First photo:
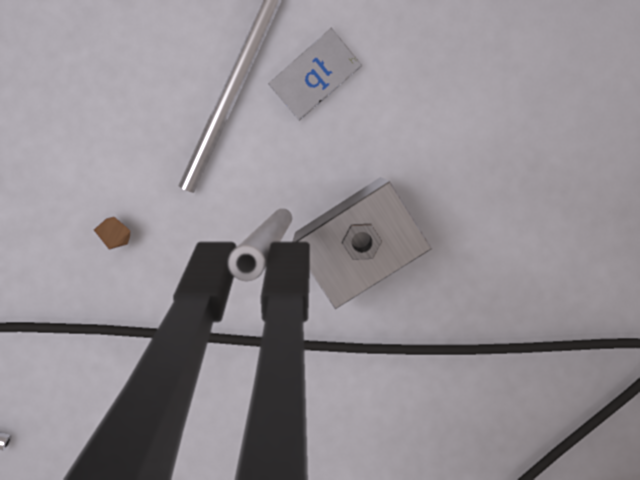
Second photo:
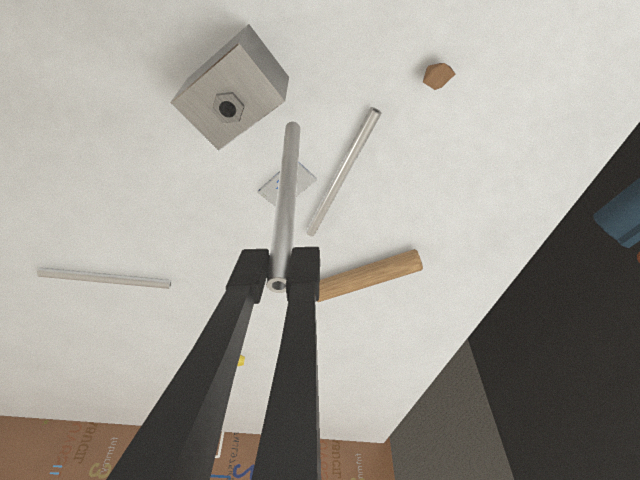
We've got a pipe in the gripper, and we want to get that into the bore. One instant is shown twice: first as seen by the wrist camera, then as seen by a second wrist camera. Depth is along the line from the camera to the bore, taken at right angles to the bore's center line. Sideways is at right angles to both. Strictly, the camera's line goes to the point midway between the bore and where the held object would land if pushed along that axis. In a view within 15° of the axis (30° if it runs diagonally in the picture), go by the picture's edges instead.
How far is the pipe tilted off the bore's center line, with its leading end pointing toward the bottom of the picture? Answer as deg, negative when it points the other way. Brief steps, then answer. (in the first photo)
Leading end at (282, 218)
50 mm back along its center line: (272, 231)
If it were straight, that would be at (273, 234)
The difference has a component of 3.4 px toward the top of the picture
At about 2.84 px/mm, that's 3.4 / 2.84 = 1.2 mm
Its back end leans asin(1.2 / 50) = 1° that way, so its leading end points toward the bottom of the picture
So: 1

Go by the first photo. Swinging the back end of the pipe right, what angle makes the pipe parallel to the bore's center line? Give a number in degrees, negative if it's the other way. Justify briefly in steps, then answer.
Leading end at (282, 218)
50 mm back along its center line: (272, 231)
If it were straight, that would be at (273, 234)
The difference has a component of 0.9 px left
At about 2.87 px/mm, that's 0.9 / 2.87 = 0.3 mm
Its back end leans asin(0.3 / 50) = 0° that way
So: 0

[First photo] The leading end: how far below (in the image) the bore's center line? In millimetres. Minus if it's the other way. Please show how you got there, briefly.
Leading end at (282, 218), bore at (362, 242)
Gap along the axis ≈ 3.7 mm
Pushed straight in, it lands at (283, 217)
Its miss has a component of 25.3 px toward the top of the picture
Scale that way ≈ 2.22 px/mm
Offset = 25.3 / 2.22 = 11.4 mm
So: -11.4
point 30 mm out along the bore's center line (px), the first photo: (367, 254)
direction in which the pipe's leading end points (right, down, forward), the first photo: [0.01, -0.13, 0.99]
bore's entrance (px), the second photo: (227, 109)
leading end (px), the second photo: (292, 128)
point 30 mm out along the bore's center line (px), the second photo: (216, 134)
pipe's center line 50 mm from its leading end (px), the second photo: (288, 178)
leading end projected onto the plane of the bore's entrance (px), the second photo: (293, 125)
